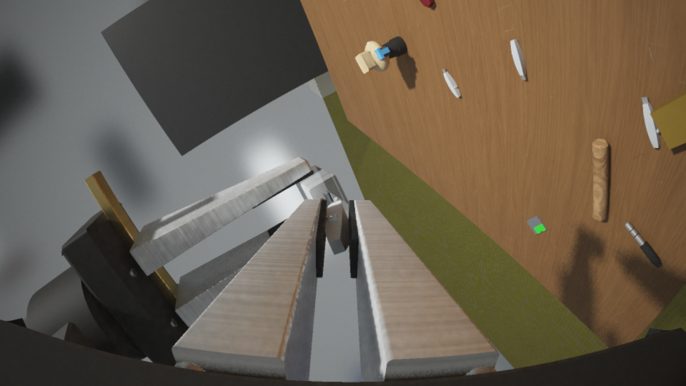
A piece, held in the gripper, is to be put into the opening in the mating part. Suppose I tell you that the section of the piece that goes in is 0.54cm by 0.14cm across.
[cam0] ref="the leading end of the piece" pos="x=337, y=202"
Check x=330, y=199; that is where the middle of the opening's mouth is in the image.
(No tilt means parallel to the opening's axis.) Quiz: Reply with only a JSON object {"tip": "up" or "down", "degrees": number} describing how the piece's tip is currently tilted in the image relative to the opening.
{"tip": "up", "degrees": 4}

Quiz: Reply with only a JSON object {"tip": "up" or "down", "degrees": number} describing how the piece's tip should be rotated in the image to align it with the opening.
{"tip": "down", "degrees": 4}

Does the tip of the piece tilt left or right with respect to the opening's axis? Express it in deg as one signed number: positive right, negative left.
20

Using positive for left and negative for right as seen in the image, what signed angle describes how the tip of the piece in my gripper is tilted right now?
-20°

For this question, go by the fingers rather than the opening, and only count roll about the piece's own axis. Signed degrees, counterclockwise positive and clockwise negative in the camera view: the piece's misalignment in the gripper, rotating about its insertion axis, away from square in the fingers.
23°

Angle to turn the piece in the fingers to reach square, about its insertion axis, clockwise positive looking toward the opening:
+23°
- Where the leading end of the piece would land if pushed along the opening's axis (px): x=329, y=196
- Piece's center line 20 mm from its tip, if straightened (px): x=355, y=215
